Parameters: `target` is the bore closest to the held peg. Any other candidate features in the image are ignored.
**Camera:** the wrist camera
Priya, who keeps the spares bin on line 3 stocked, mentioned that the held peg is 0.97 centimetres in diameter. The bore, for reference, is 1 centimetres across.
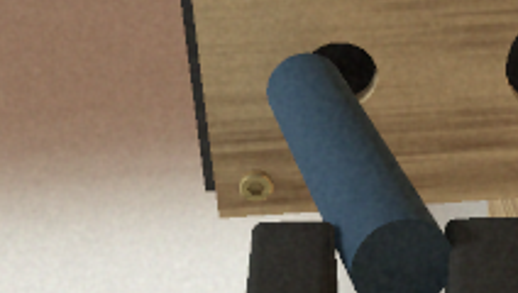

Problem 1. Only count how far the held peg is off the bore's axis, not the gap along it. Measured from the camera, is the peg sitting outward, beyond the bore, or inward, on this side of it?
Inward
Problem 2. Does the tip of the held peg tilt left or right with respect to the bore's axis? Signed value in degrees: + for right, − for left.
-9
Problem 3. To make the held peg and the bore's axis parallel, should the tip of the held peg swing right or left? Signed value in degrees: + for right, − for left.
9
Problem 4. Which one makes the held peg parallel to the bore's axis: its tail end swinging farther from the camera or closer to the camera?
farther
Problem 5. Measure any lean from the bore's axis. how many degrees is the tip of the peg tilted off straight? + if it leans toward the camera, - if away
-10°
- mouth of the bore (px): [338, 76]
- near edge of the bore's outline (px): [336, 42]
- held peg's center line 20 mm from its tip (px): [337, 149]
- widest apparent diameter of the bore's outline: 78 px
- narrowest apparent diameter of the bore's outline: 67 px
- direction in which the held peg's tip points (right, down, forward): [-0.26, -0.42, 0.87]
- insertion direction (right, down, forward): [-0.11, -0.60, 0.79]
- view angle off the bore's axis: 30 deg
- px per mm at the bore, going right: 7.8
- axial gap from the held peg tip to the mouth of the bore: 3.8 mm
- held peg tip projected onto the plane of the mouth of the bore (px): [304, 75]
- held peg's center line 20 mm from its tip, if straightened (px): [311, 180]
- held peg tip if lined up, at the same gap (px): [340, 91]
